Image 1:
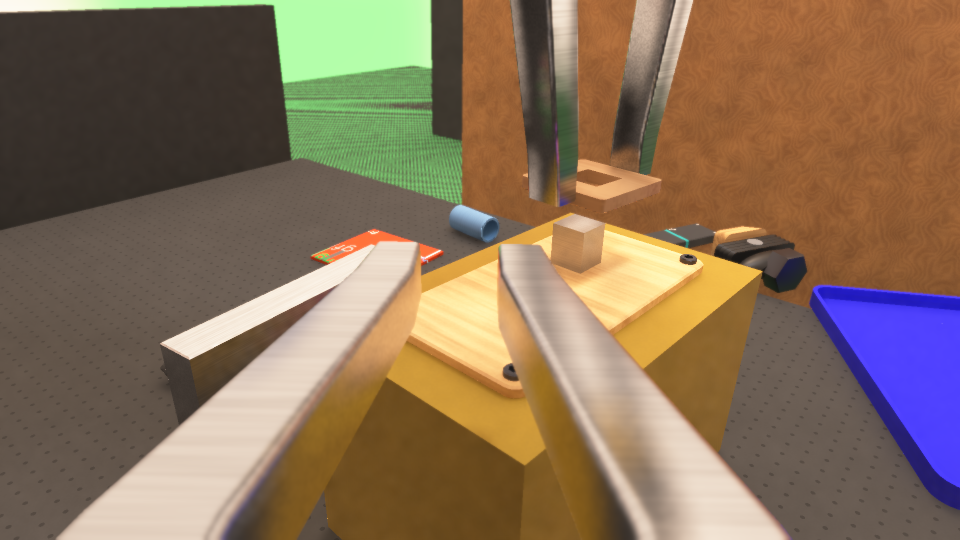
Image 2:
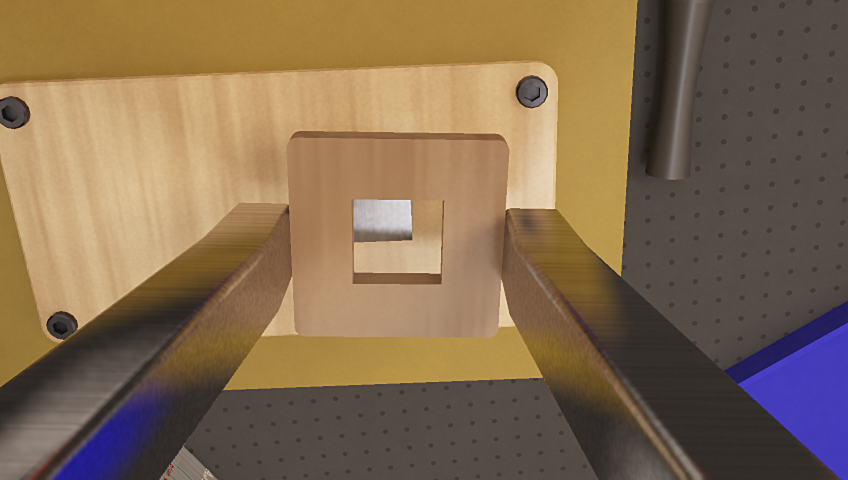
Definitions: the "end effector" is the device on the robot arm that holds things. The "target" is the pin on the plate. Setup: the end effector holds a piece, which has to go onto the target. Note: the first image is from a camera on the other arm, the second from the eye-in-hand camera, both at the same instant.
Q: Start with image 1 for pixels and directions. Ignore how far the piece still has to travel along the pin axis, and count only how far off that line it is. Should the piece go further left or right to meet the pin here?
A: left
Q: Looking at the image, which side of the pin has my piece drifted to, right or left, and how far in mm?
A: Right, 2.9 mm
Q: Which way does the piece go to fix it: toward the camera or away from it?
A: Toward the camera, 3.5 mm.
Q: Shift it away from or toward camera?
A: Toward
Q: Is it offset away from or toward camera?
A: Away
